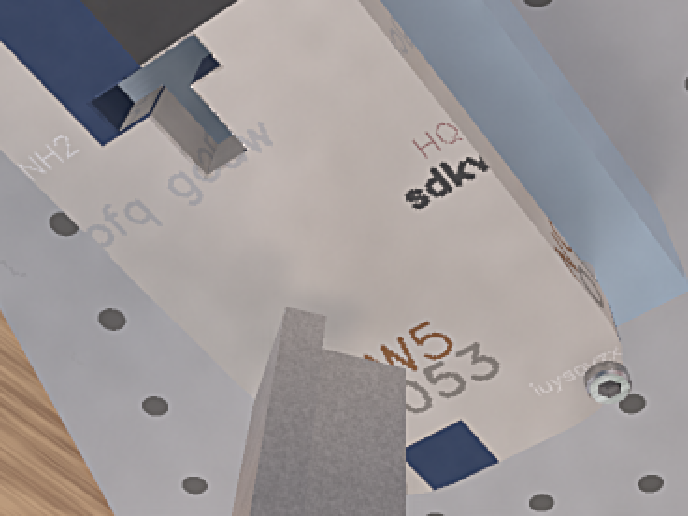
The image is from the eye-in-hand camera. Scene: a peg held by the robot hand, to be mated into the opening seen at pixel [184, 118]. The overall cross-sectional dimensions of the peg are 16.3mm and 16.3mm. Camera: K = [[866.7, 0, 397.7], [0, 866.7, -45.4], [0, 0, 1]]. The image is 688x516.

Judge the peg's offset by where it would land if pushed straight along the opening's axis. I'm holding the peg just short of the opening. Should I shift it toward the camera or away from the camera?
I should shift it toward the camera.
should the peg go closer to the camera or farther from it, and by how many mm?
closer to the camera, 22.2 mm
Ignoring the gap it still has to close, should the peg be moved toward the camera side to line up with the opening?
Yes
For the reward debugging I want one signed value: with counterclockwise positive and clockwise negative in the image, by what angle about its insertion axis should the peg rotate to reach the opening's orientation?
-38°
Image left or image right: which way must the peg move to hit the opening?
Image left
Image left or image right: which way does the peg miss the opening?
Image right
